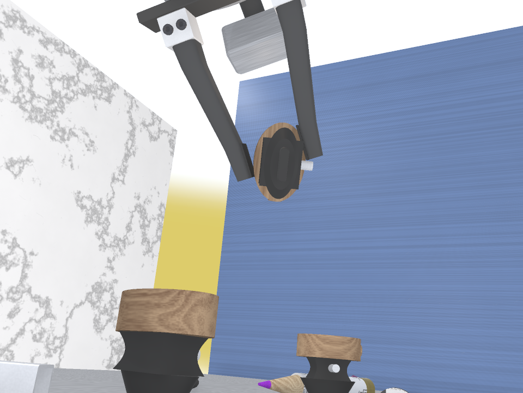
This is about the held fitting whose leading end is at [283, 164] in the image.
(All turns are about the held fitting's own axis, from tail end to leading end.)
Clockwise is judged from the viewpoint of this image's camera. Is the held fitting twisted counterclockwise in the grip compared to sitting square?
no
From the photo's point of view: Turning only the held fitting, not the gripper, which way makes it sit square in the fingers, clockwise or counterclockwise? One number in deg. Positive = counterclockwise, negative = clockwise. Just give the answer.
24
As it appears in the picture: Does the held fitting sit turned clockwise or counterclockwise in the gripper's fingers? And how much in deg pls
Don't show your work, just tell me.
clockwise, 24°
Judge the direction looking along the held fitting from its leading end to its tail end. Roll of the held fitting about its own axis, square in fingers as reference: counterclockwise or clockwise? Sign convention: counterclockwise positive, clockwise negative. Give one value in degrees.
-24
